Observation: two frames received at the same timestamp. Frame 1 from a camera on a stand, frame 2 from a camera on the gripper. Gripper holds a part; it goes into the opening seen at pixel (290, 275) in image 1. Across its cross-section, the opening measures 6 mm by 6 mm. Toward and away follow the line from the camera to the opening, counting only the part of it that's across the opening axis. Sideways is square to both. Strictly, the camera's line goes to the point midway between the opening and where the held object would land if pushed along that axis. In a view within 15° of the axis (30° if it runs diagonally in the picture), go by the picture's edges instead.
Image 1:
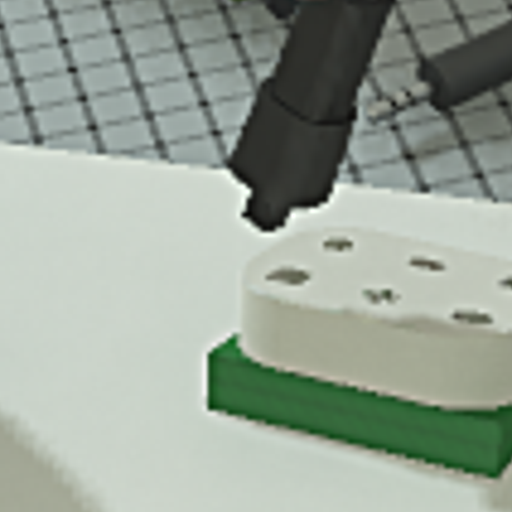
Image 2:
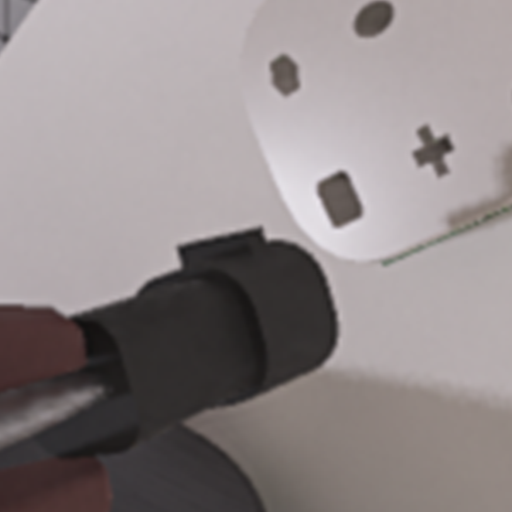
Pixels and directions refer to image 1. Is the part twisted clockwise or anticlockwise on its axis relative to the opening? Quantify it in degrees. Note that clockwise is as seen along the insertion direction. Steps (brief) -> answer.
Across its tip, its midline runs from (250, 211) to (276, 230)
Matched to the opening, that would run from (248, 212) to (278, 230)
So it's rolled about 11° clockwise
Final answer: 11 deg clockwise
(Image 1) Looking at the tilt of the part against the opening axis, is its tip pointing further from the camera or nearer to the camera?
further
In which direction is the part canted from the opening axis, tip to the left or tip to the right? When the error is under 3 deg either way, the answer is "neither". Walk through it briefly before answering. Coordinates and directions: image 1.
Tip at (263, 221)
30 mm back along its center line: (325, 58)
If it were straight, that would be at (267, 35)
The difference has a component of 58.6 px to the right
At about 6.68 px/mm, that's 58.6 / 6.68 = 8.8 mm
Its back end leans asin(8.8 / 30) = 17° that way, so its tip points to the left
Final answer: left
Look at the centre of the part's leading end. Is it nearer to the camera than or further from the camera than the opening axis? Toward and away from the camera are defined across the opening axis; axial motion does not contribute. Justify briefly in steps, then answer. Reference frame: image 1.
Image 1: tip at (263, 221), opening at (290, 275)
Image 2: tip at (300, 297), opening at (339, 199)
Let g be the gap along the axis, d the offset away from image 1's camera, and s the offset to the right in image 1
s ≈ -4.3 mm
In image 1 it looks 8.3 mm out along the axis: 0.93 g + 0.37 d = 8.3
In image 2 it looks 8.6 mm across the axis (down is positive): -0.83 d - 0.56 s = 8.6
Solving: g = 11.9 mm, d = -7.5 mm
Final answer: nearer
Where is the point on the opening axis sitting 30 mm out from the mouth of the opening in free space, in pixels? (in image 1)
(294, 95)
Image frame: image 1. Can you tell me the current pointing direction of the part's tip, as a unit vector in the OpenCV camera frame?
[-0.37, 0.79, 0.48]
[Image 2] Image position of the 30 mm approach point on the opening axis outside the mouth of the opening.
(146, 267)
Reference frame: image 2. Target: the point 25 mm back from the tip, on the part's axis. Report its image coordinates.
(185, 345)
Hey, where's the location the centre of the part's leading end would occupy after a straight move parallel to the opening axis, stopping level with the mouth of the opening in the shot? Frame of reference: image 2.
(369, 267)
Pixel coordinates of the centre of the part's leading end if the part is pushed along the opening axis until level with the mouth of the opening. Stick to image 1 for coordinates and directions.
(261, 293)
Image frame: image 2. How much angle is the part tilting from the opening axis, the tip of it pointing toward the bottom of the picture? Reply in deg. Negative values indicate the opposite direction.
1
